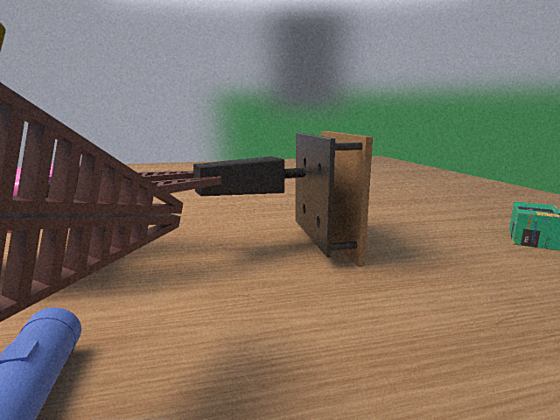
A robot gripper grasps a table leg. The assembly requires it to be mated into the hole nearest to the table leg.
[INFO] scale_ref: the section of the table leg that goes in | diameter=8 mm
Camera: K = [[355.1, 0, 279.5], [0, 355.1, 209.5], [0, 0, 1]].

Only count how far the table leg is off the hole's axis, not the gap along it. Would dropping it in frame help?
No

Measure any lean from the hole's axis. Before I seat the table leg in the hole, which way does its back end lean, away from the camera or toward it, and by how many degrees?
Toward the camera, by 14 degrees.

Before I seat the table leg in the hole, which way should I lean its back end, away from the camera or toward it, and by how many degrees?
Away from the camera, by 14 degrees.
